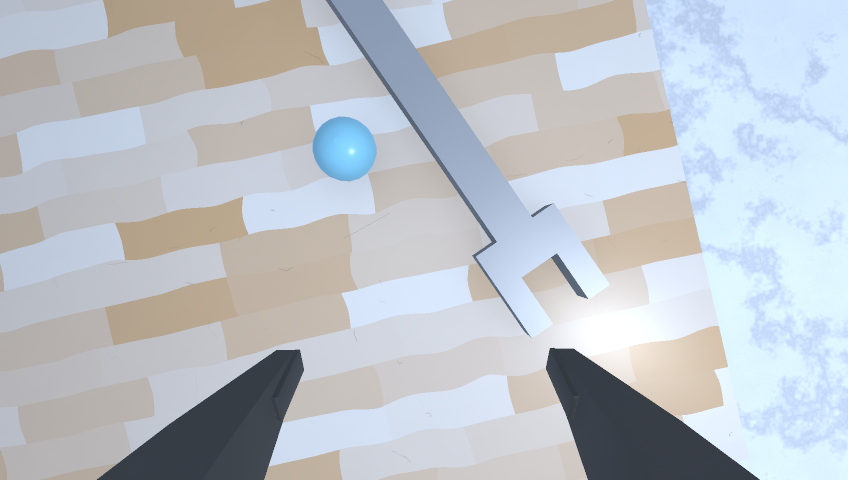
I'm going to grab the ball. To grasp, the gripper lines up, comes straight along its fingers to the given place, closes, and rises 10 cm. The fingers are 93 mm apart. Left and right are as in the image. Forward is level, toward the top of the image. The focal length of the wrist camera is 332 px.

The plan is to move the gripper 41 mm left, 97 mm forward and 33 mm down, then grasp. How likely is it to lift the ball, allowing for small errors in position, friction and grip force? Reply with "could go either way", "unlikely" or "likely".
likely

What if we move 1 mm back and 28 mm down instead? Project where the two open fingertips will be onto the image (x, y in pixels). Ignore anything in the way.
(324, 340) and (524, 339)

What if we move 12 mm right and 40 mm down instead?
(355, 330) and (540, 329)

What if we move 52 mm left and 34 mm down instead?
(221, 334) and (413, 333)
